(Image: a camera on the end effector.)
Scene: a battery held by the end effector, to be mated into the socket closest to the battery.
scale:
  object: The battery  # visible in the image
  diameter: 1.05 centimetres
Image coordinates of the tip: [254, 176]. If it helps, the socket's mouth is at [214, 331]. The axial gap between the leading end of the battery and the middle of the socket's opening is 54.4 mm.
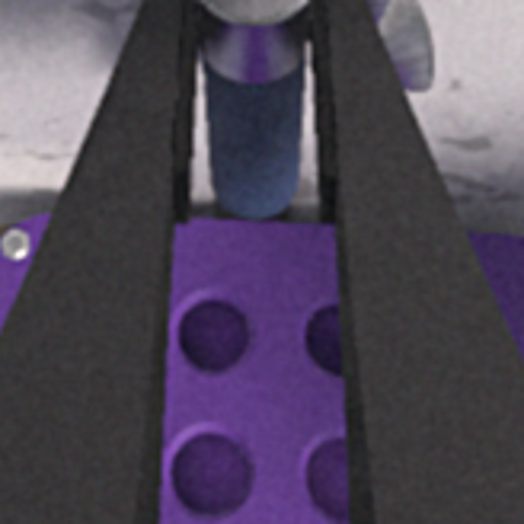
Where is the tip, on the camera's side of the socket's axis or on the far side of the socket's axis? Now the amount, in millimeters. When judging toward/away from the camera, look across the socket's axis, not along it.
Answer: Far side, 3.4 mm
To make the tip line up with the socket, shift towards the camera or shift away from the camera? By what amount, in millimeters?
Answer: Towards, 3.4 mm
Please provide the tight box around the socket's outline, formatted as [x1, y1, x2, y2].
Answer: [177, 294, 250, 369]
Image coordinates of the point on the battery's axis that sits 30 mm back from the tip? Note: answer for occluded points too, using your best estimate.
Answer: [254, 49]
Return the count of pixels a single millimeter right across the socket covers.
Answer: 6.8
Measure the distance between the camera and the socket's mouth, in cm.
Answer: 20.8 cm
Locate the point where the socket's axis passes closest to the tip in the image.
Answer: [247, 203]
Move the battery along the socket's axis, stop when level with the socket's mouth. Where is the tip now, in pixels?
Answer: [220, 309]
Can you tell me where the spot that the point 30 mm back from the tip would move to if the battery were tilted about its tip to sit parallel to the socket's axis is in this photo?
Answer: [283, 62]
